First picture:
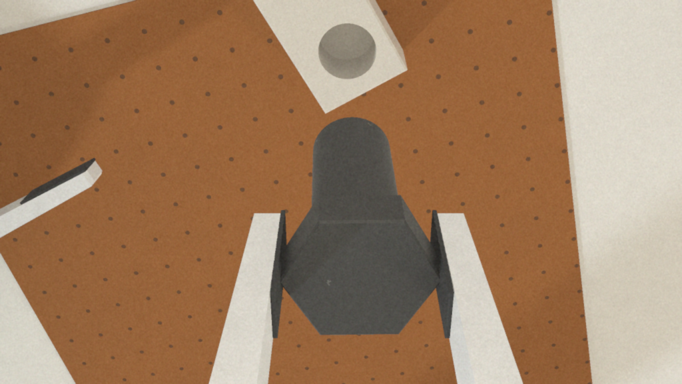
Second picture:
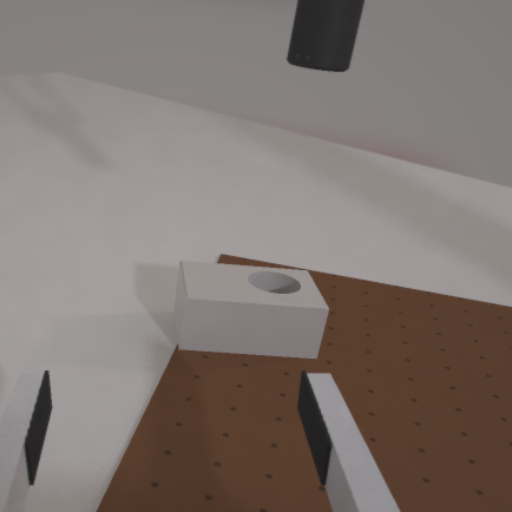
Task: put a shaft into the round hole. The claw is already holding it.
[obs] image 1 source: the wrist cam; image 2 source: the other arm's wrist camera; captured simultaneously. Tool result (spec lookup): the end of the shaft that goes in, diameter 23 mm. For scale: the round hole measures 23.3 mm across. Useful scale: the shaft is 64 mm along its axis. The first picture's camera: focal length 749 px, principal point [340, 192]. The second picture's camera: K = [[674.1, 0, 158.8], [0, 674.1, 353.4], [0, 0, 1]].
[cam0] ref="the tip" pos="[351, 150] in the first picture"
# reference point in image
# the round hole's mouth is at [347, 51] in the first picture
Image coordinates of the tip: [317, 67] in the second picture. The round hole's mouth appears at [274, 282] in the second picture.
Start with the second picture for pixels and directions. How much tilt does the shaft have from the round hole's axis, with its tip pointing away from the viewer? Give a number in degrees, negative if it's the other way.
-1

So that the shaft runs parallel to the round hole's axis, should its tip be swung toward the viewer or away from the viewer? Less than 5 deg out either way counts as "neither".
neither

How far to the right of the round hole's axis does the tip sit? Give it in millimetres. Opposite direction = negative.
0
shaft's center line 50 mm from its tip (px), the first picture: [358, 246]
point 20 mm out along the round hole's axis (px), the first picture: [348, 69]
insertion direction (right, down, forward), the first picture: [-0.01, -0.50, 0.87]
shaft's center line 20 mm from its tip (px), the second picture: [329, 6]
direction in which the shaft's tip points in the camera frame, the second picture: [-0.11, 0.87, 0.49]
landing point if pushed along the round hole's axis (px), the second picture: [274, 282]
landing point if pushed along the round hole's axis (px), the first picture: [347, 51]
